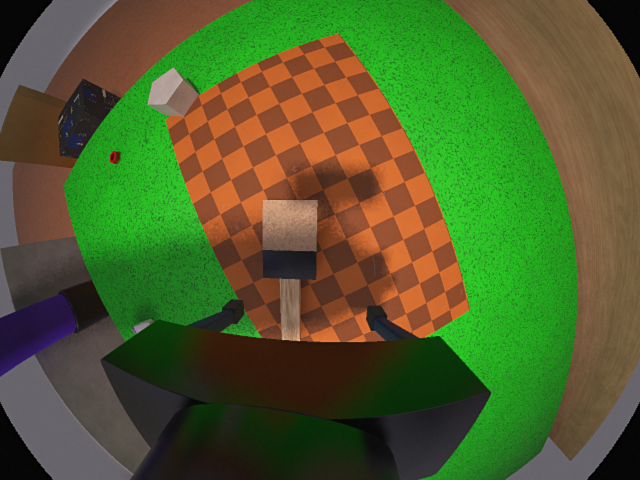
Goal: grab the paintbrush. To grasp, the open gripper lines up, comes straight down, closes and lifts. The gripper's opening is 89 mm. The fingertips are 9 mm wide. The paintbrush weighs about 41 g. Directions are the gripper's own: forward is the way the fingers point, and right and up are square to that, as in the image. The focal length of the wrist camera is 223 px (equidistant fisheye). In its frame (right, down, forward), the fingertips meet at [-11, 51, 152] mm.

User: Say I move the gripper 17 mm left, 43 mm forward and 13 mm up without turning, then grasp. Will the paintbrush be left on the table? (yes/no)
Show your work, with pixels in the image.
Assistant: Open fingertips: [241, 274] and [339, 279]
Their height above the table: 18 mm
Way in: clear.
Between the pads: nothing. They close 5 mm short of it.
Answer: yes
